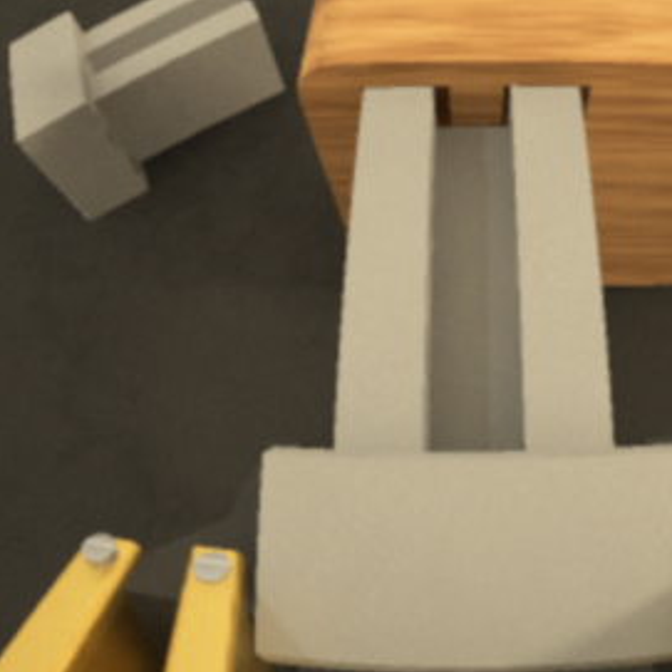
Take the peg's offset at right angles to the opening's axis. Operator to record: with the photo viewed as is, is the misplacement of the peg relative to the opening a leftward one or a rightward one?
Leftward

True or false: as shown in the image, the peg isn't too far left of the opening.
False

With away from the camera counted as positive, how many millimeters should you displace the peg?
4.2 mm

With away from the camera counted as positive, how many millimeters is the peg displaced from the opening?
-4.2 mm

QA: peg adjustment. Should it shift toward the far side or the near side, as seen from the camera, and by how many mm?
Far side, 4.2 mm
